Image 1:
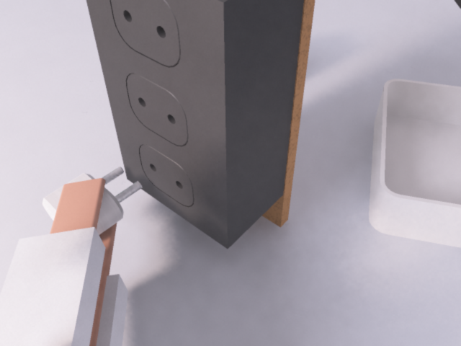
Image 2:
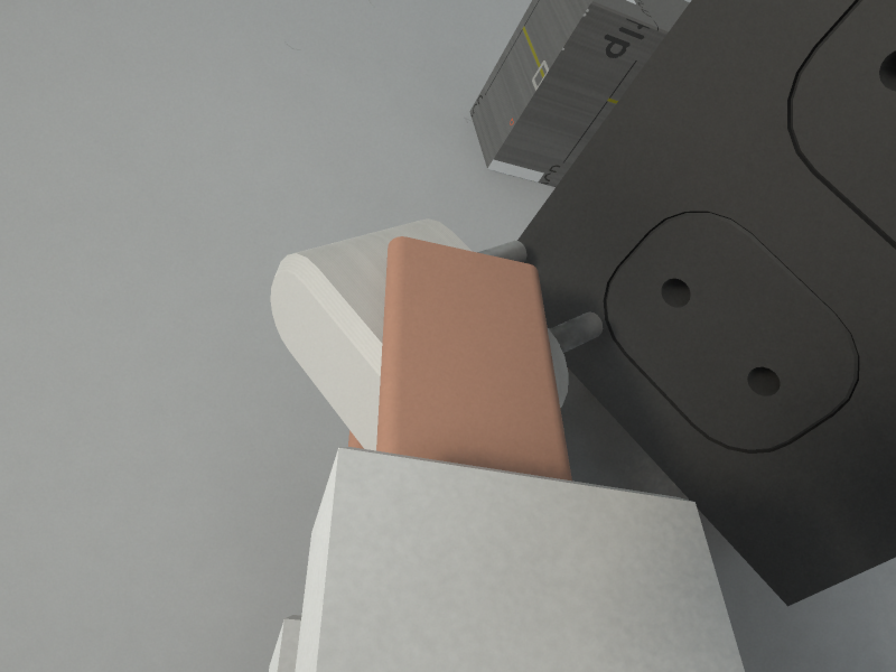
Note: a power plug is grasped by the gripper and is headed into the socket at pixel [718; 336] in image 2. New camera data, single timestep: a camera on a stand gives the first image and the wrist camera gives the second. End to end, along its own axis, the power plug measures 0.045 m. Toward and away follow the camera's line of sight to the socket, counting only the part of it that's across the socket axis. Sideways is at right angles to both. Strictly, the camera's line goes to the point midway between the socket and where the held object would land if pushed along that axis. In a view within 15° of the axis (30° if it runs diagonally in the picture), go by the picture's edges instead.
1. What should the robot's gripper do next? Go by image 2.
Swing the power plug's back end 6.7 degrees toward the bottom of the picture and 5.3 degrees nearer to the camera, pivoting on its tip. Turn it 9.2 degrees clockwise, as seen from its back end. Shift the power plug 21.9 mm toward the bottom of the picture and 16.2 mm nearer to the camera. Then slide it straight in.
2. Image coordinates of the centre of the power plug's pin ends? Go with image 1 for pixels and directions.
[131, 176]
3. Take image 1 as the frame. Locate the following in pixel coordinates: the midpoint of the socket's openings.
[165, 176]
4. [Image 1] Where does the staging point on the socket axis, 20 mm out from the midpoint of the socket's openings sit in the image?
[136, 198]
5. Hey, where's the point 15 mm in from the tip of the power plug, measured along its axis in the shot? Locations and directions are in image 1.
[108, 191]
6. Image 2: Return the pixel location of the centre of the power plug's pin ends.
[555, 286]
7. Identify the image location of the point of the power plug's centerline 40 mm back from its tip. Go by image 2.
[366, 360]
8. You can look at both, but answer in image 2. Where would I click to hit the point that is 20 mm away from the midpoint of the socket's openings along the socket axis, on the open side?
[663, 387]
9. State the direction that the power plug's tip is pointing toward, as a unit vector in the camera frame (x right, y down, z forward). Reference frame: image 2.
[0.74, -0.30, 0.61]
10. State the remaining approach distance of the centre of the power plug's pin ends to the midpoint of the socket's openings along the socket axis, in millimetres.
4.7 mm
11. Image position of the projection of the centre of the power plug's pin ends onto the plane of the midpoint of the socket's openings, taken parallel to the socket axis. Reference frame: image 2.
[570, 278]
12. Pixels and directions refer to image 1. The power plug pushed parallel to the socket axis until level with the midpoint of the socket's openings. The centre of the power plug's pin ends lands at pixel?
[137, 171]
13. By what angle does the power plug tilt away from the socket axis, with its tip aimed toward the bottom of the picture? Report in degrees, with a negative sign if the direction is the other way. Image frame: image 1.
+3.2
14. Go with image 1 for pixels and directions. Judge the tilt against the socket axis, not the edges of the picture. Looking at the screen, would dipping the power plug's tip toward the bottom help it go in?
No
